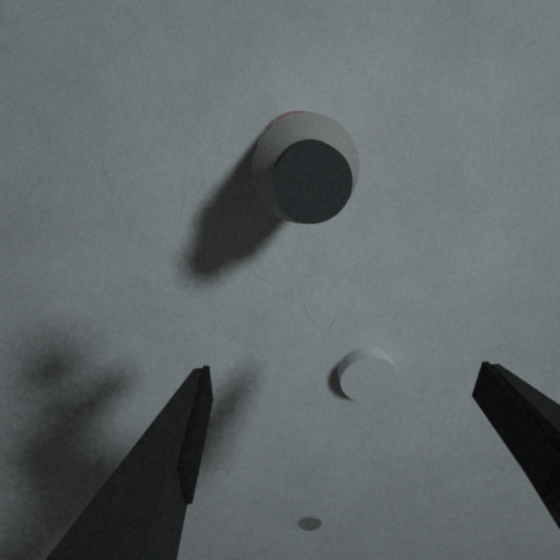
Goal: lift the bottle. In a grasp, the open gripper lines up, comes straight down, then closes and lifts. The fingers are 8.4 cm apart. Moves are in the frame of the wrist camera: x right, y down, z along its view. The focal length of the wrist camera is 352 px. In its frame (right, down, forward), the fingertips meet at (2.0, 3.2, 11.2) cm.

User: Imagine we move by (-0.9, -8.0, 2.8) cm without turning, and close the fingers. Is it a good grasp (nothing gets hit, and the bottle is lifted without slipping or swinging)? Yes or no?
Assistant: Yes
